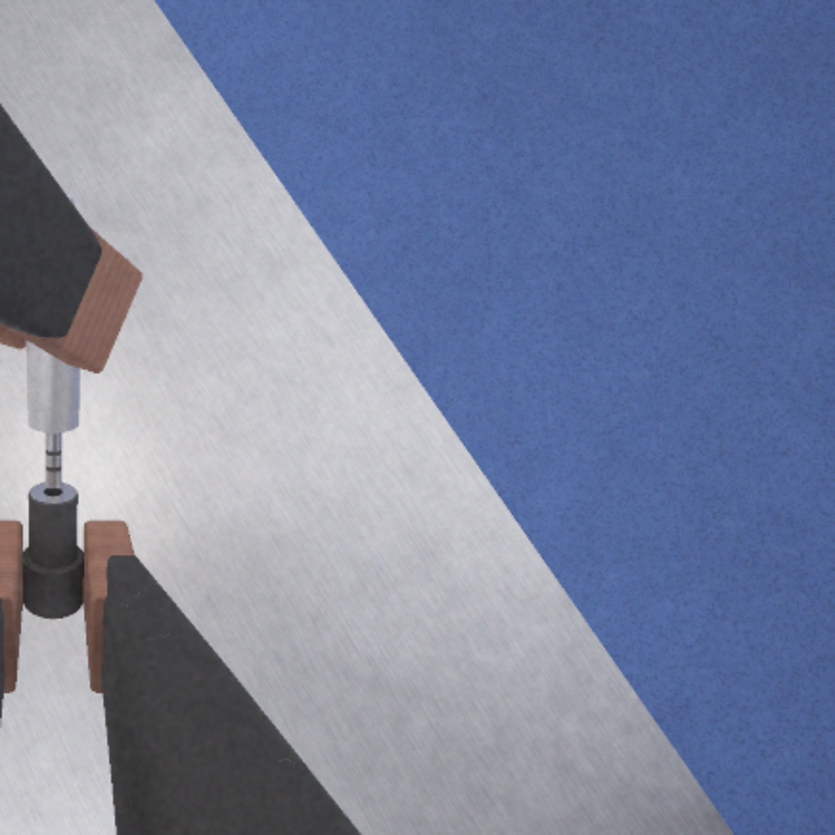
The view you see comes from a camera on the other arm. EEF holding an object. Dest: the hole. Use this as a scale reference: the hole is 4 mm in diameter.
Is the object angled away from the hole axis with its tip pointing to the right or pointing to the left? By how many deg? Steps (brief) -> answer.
Tip at [53, 486]
20 mm back along its center line: [53, 393]
If it were straight, that would be at [53, 394]
The difference has a component of 0.1 px to the left
At about 5.24 px/mm, that's 0.1 / 5.24 = 0.0 mm
Its tail end leans asin(0.0 / 20) = 0° that way
=> 0°
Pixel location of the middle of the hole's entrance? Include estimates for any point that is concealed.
[53, 492]
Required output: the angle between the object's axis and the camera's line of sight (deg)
62
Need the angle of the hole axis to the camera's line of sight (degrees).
62
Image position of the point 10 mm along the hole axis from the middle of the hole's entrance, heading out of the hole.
[53, 447]
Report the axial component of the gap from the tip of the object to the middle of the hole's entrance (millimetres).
1.1
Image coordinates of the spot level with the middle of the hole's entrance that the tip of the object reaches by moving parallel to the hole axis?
[53, 491]
